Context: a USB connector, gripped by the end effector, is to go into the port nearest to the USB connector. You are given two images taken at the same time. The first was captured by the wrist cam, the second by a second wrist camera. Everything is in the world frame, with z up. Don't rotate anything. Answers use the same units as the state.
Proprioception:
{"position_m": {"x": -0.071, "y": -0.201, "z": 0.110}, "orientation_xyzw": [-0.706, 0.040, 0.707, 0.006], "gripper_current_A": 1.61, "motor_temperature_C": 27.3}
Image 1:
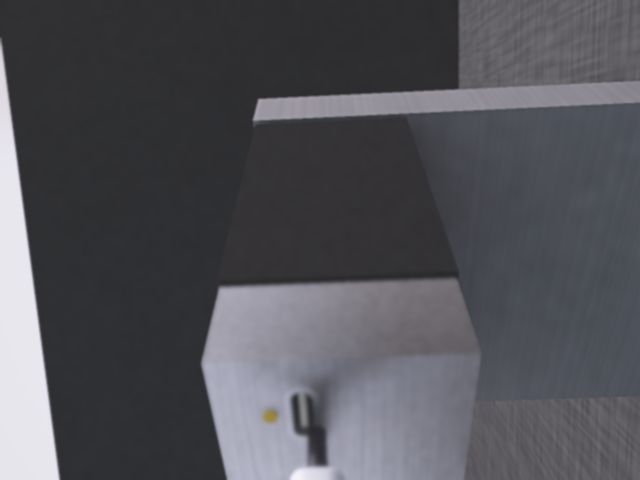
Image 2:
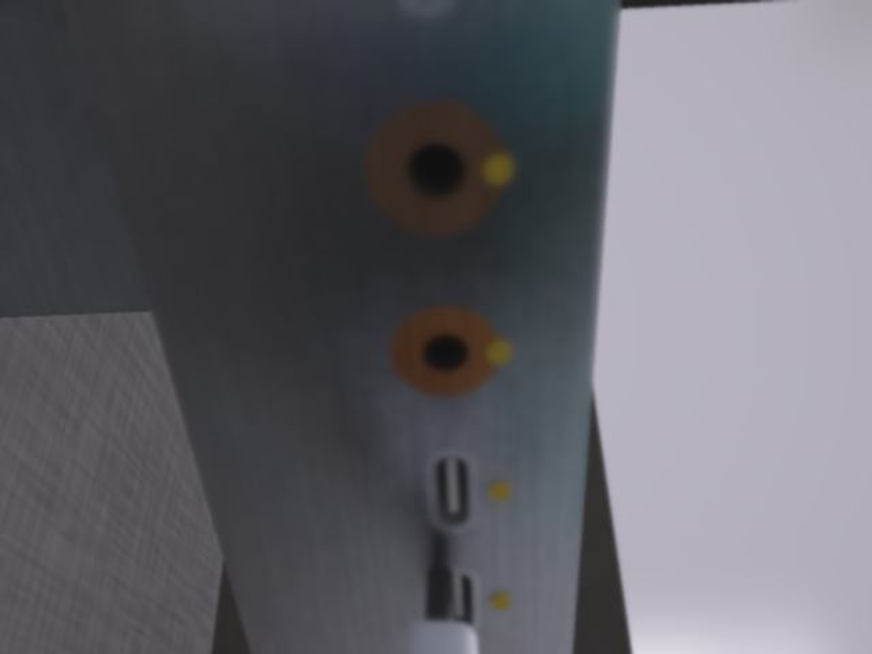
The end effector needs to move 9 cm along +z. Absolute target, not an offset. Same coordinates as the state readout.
{"x": -0.071, "y": -0.201, "z": 0.200}
